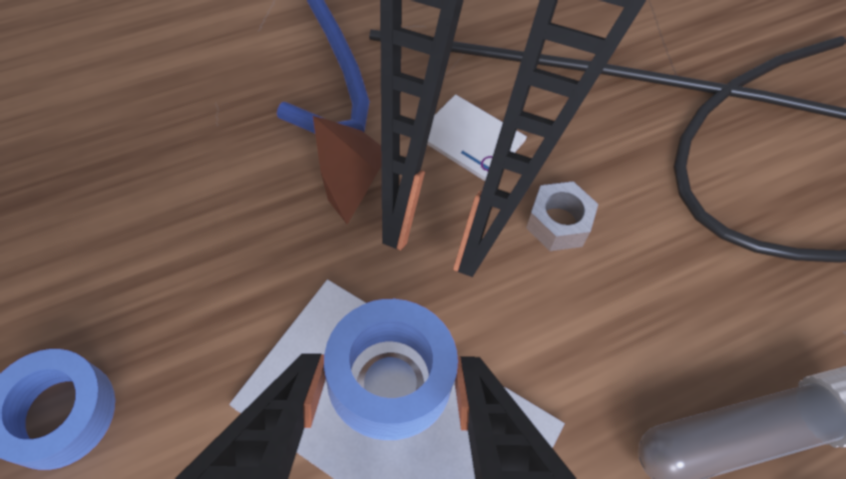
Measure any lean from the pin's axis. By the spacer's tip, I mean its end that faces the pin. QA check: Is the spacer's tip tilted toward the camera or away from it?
The tip is tilted 5° toward the camera.
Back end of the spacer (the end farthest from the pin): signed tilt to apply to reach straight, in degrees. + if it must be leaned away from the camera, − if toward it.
-5°
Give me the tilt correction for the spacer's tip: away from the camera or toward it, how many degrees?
Away from the camera, 5°
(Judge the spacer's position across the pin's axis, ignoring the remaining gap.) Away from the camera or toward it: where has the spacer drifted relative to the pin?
Toward it
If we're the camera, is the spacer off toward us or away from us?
toward us
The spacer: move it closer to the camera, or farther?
Farther
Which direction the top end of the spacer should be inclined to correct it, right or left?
It should be inclined to the left.
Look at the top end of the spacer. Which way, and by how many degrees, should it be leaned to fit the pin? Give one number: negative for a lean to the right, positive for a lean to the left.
+3°
